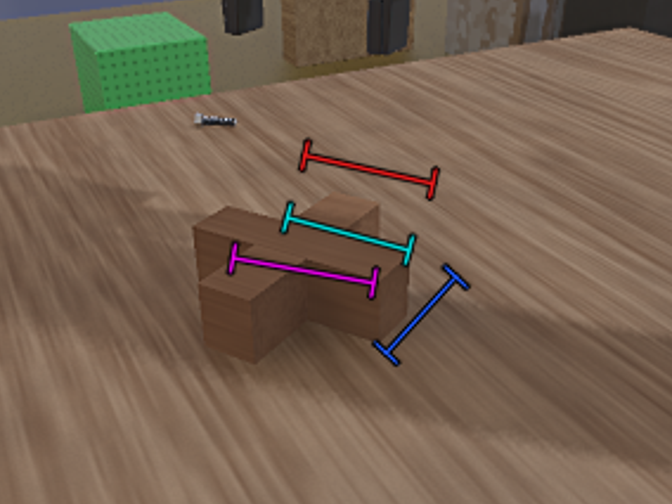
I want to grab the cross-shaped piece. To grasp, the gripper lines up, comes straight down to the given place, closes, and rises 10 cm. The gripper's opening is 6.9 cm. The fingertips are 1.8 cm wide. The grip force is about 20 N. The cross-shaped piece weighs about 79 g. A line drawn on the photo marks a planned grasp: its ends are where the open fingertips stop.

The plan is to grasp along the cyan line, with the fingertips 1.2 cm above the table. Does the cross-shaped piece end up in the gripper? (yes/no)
yes
